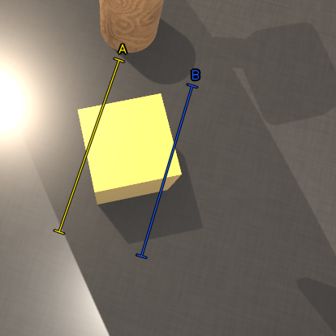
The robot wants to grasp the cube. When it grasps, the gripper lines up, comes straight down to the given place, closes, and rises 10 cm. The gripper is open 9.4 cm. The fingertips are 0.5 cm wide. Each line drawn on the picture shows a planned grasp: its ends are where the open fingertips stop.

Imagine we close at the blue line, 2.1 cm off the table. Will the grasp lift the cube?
No
